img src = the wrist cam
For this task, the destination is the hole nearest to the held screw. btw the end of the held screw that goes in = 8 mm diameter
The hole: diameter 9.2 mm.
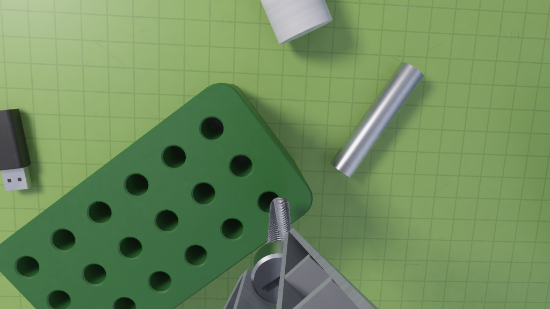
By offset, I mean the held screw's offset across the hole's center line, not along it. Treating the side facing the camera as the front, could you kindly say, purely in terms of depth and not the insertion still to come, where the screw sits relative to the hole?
In front of it
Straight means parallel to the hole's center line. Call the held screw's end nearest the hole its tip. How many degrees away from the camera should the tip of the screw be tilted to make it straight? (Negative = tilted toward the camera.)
4°
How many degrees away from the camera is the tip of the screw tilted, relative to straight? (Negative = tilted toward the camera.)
-4°
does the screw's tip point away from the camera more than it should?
no
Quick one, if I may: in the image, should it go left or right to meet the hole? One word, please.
left
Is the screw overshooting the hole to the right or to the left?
right
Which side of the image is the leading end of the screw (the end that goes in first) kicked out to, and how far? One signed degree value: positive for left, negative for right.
-5°
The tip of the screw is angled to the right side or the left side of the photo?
It is angled to the right side.
